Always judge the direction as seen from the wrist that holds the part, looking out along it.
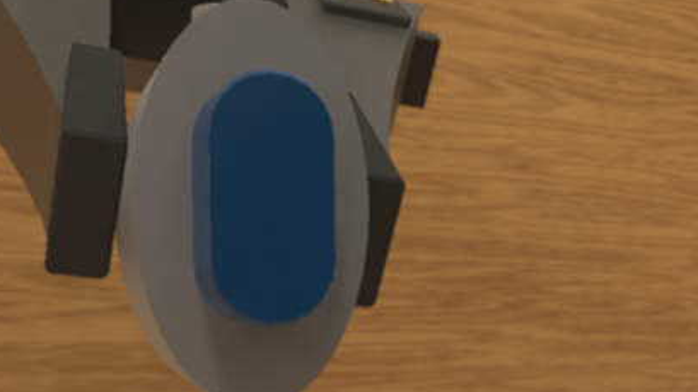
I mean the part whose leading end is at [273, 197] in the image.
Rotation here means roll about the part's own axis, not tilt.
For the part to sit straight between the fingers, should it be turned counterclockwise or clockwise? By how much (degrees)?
7.1° counterclockwise
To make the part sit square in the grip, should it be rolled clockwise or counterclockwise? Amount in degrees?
7.1° counterclockwise
